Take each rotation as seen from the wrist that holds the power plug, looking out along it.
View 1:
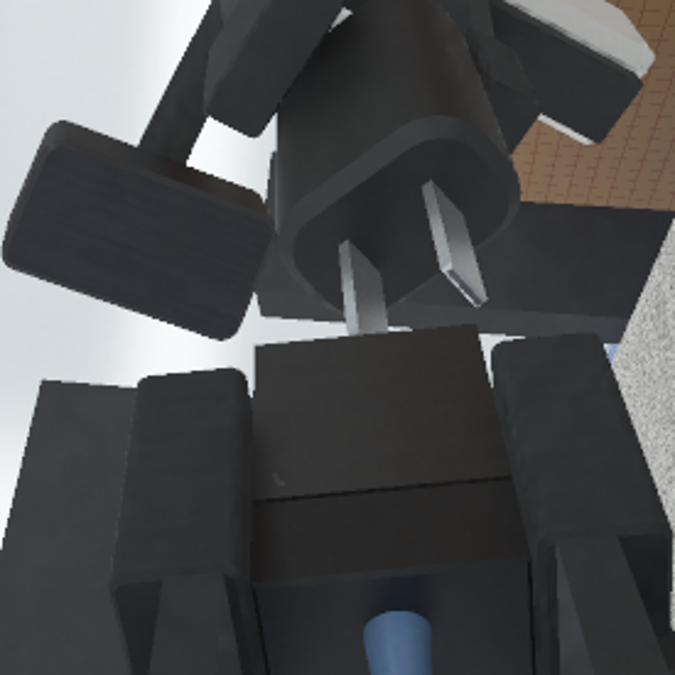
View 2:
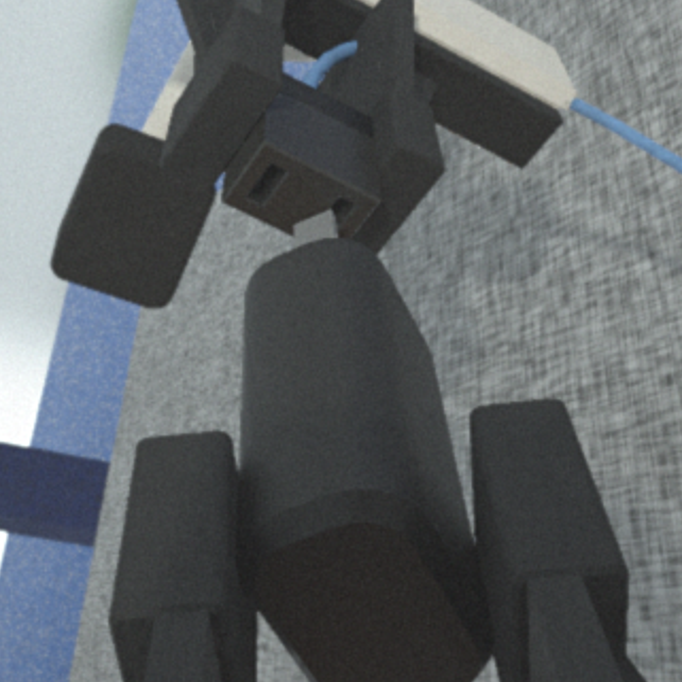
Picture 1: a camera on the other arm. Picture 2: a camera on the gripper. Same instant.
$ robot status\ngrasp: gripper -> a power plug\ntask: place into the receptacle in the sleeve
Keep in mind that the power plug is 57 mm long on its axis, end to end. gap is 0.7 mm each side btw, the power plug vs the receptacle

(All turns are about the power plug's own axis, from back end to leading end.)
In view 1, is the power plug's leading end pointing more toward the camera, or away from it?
Toward
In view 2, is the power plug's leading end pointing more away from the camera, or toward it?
Away
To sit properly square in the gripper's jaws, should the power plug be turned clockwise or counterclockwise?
Clockwise
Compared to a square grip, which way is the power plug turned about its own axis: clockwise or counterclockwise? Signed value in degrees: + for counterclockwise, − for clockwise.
+20
